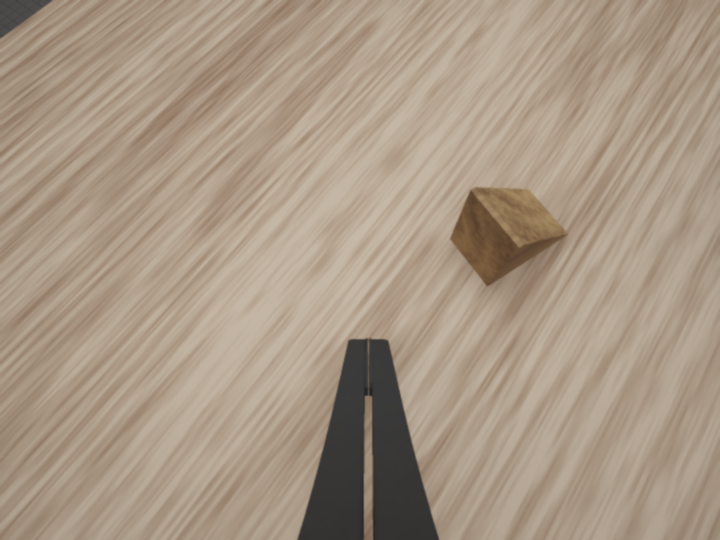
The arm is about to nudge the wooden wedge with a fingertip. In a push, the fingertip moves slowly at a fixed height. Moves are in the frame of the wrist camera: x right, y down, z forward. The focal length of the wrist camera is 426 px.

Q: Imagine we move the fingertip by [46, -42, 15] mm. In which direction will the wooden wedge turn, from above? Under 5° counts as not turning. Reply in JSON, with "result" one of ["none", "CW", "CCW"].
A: {"result": "CW"}

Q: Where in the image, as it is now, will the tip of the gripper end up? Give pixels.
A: [475, 236]

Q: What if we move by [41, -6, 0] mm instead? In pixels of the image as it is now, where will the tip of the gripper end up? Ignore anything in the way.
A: [473, 327]
